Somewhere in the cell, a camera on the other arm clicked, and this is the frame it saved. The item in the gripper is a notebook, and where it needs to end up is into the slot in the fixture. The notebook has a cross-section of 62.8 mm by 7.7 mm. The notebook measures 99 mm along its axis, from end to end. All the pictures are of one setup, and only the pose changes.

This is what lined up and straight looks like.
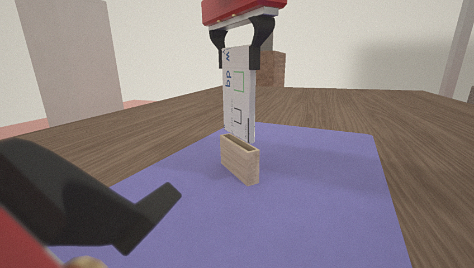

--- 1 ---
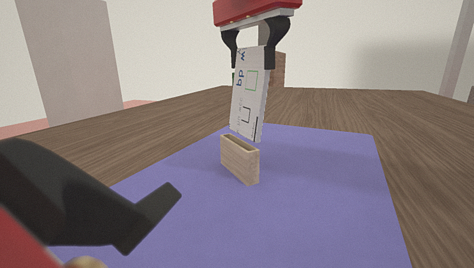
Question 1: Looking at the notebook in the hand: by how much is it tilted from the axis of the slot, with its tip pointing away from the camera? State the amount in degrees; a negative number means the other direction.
-4

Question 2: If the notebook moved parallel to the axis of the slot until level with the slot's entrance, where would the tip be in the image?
(242, 141)
